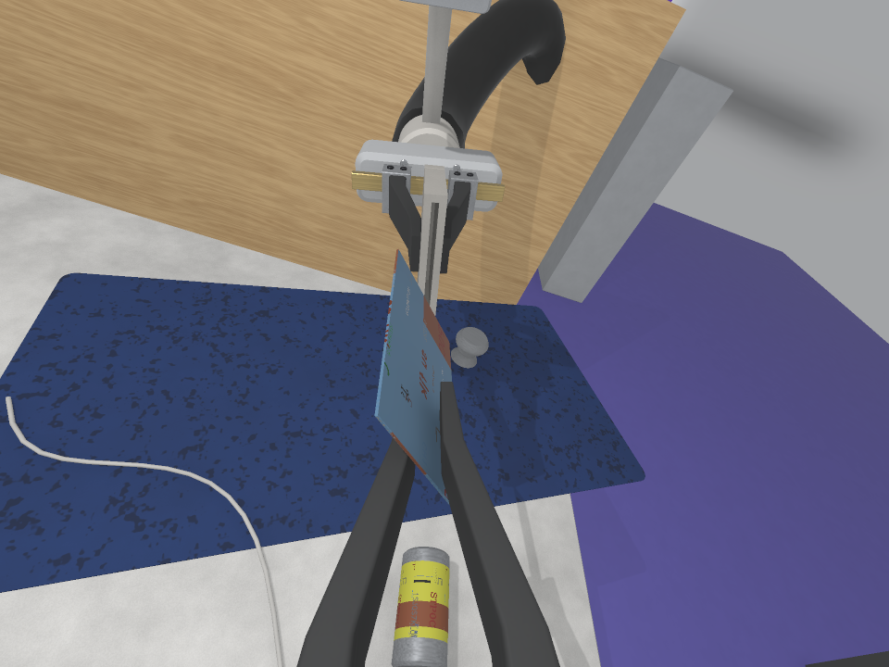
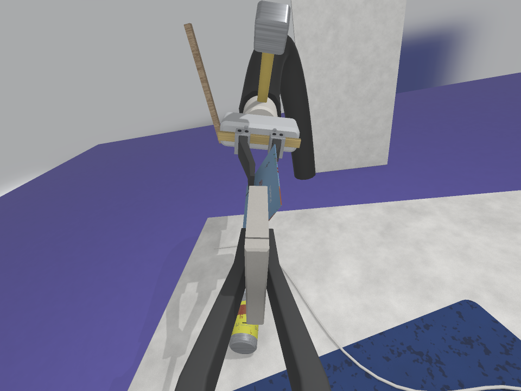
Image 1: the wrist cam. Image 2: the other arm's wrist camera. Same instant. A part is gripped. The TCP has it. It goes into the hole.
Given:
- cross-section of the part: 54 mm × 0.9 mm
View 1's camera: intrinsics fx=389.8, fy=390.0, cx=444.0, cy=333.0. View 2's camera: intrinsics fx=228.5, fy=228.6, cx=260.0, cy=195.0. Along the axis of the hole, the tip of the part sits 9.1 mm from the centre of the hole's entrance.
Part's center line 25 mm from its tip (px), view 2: (259, 207)
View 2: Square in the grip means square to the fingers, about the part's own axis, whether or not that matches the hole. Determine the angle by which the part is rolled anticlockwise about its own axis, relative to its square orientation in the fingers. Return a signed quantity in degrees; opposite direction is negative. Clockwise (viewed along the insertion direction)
24.3
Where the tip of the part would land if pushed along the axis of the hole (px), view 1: (425, 288)
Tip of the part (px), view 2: (259, 232)
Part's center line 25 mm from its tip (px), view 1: (425, 334)
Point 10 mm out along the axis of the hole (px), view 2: (257, 217)
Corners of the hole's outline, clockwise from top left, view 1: (431, 202), (439, 203), (428, 316), (422, 315)
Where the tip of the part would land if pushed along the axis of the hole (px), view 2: (259, 242)
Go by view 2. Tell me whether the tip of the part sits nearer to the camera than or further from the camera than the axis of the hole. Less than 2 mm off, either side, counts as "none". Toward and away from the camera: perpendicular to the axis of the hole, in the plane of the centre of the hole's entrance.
Further
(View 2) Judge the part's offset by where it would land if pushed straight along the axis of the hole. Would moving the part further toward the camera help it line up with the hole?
Yes
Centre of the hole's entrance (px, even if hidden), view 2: (257, 228)
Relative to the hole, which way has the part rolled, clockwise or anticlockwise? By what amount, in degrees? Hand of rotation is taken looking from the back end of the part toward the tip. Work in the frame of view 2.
28.5° anticlockwise
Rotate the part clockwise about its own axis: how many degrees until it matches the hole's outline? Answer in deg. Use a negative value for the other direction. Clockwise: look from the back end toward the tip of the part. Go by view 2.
28.5
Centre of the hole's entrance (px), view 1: (430, 264)
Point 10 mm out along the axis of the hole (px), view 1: (430, 276)
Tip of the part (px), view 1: (425, 299)
